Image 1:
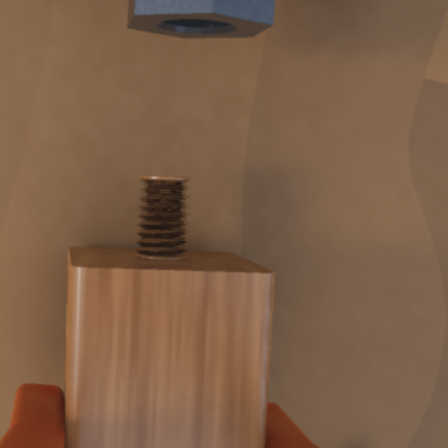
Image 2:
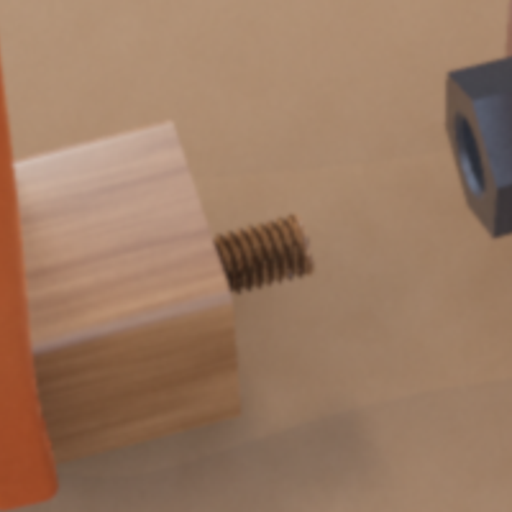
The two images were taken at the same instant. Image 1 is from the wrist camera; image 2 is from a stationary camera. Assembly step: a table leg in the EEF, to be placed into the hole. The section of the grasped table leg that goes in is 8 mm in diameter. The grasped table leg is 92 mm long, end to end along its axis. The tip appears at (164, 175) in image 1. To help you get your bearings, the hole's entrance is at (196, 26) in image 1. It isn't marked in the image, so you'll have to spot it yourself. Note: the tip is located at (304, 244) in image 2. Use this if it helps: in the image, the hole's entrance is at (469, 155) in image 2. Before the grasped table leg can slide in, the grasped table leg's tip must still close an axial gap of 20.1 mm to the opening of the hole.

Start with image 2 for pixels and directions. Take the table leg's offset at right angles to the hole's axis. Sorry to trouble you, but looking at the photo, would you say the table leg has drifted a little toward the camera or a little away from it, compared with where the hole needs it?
away
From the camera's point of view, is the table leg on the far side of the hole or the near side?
The far side
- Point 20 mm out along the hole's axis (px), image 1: (186, 178)
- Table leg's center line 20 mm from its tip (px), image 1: (159, 310)
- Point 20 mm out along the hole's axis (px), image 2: (304, 197)
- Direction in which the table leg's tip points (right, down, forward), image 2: [0.95, -0.24, 0.19]
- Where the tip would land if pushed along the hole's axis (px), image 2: (463, 202)
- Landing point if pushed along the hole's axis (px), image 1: (173, 38)
